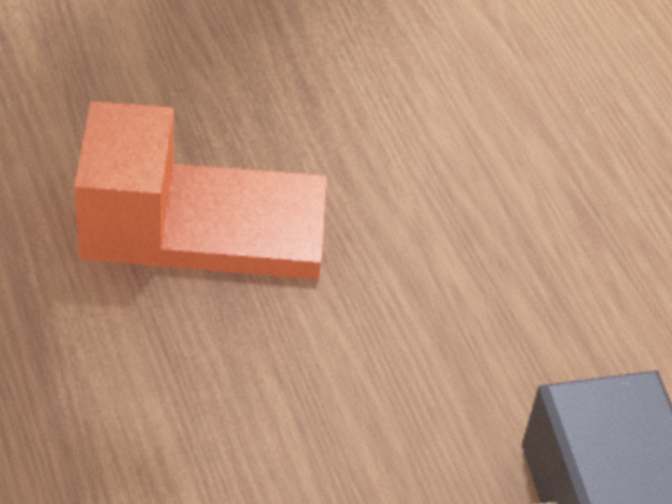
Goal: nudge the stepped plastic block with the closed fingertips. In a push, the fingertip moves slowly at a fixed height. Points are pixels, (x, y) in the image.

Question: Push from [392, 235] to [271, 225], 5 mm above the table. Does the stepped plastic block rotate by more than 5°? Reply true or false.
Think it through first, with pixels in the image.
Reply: In the image, it goes mostly left.
The center of mass is at [164, 195]. Projected to the push's height, it's at [165, 216].
The push's line passes through the center of mass.
Pushing left, through the center of mass, slides it with almost no turn.
Answer: false
